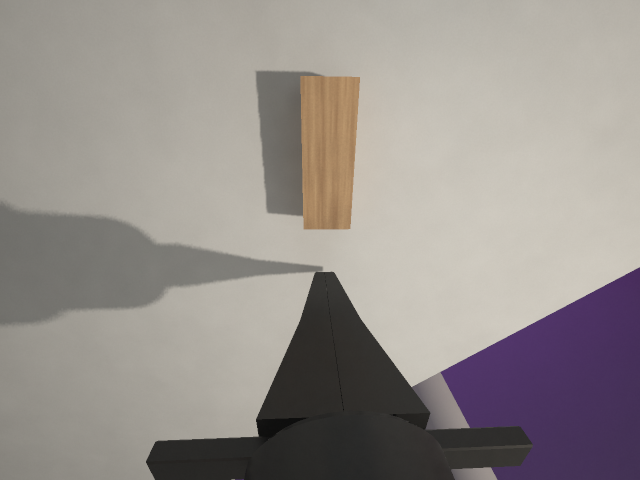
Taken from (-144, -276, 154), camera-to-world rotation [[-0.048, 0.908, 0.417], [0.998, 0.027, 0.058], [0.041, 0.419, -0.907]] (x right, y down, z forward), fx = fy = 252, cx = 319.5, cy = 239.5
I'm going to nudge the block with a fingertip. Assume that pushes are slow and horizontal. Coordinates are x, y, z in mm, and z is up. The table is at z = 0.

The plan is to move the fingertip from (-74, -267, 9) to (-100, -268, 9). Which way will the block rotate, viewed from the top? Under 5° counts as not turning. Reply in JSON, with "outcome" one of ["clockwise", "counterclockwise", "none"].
{"outcome": "none"}
